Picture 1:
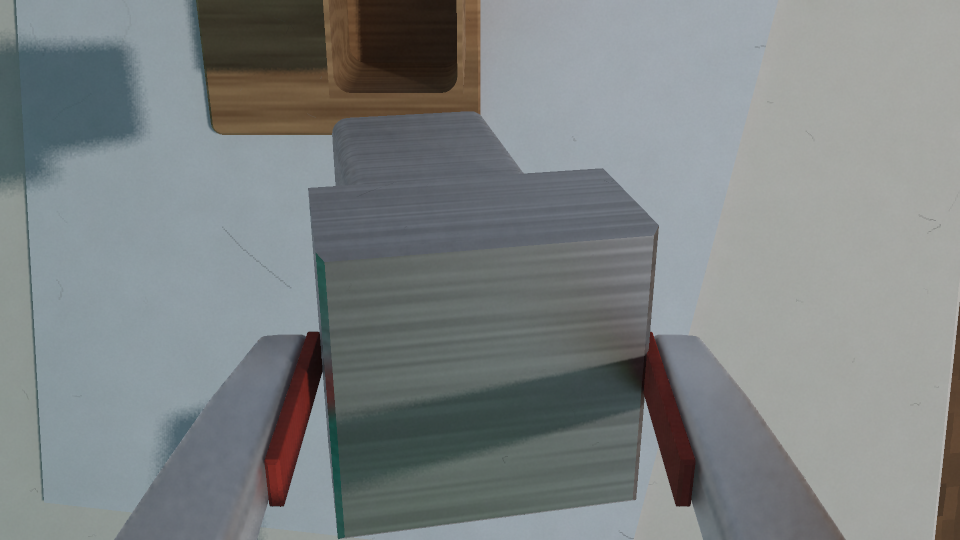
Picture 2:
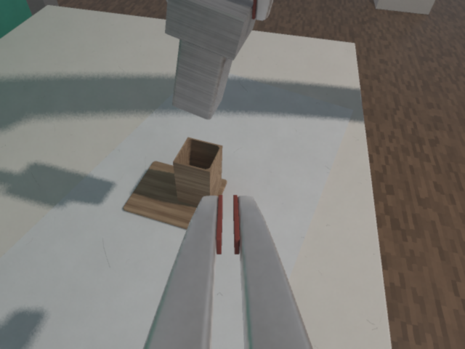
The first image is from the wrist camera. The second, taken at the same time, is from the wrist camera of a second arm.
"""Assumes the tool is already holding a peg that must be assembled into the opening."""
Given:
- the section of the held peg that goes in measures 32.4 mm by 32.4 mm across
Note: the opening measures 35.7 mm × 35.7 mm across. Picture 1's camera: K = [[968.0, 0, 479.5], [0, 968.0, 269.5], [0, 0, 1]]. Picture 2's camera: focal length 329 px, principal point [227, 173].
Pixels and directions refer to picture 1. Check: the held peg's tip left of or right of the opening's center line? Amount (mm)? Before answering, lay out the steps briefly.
Tip at [411, 187], opening at [393, 30]
Gap along the axis ≈ 79.0 mm
Pushed straight in, it lands at [428, 93]
Its miss has a component of 33.4 px right
Scale that way ≈ 3.49 px/mm
Offset = 33.4 / 3.49 = 9.6 mm
Answer: right, 9.6 mm
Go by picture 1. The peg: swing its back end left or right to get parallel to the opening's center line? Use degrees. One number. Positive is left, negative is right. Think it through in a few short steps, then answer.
Tip at [411, 187]
50 mm back along its center line: [450, 286]
If it were straight, that would be at [392, 289]
The difference has a component of 58.0 px right
At about 5.89 px/mm, that's 58.0 / 5.89 = 9.8 mm
Its back end leans asin(9.8 / 50) = 11° that way, so its tip points left
Answer: 11
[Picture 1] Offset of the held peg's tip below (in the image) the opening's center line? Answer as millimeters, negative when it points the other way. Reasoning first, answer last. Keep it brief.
Tip at [411, 187], opening at [393, 30]
Gap along the axis ≈ 79.0 mm
Pushed straight in, it lands at [428, 93]
Its miss has a component of 63.0 px down in the image
Scale that way ≈ 3.48 px/mm
Offset = 63.0 / 3.48 = 18.1 mm
Answer: 18.1
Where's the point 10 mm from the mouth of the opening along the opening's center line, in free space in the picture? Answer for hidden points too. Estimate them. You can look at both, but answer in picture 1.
[390, 38]
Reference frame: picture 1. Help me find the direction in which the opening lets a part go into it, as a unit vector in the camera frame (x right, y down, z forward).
[0.00, -0.42, 0.91]
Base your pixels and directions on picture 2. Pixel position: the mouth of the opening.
[198, 153]
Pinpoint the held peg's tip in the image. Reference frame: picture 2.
[197, 101]
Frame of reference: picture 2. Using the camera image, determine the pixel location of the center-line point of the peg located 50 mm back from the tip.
[209, 43]
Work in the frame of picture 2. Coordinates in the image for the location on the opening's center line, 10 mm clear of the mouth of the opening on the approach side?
[197, 146]
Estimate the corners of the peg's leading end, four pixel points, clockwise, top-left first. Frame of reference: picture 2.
[186, 82], [223, 97], [209, 120], [170, 105]
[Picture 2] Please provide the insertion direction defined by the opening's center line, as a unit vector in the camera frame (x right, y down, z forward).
[-0.03, 0.66, 0.75]
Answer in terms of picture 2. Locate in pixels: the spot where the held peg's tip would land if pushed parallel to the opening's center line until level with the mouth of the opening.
[200, 168]
